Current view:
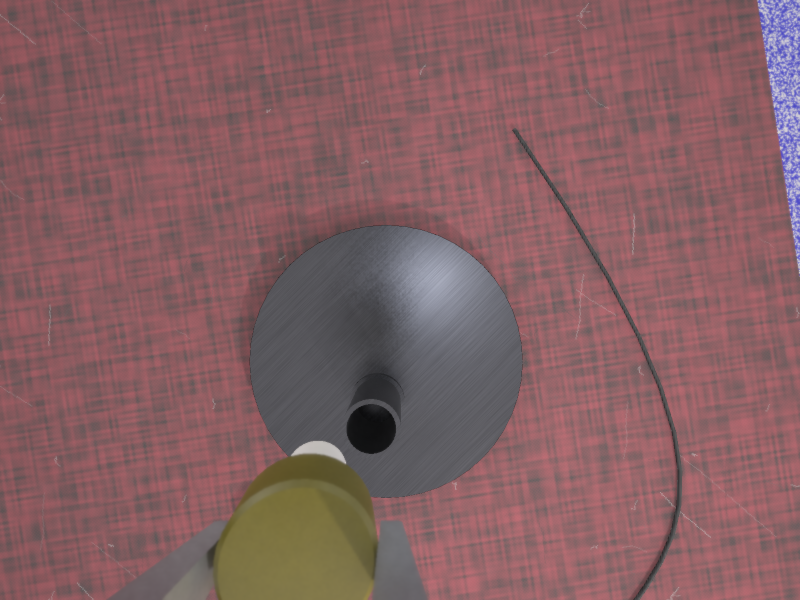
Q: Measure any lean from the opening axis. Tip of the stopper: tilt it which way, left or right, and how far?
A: 6.2° to the right
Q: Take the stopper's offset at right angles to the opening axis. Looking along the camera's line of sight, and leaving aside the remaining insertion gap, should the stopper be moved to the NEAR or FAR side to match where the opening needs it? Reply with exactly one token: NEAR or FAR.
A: FAR
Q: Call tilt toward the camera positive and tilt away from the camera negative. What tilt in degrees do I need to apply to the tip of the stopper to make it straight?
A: +5.6°
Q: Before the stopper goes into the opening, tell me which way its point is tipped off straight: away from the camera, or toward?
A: Away
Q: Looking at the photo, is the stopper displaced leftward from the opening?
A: Yes
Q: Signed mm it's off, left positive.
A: 12 mm
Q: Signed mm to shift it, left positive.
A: -12 mm
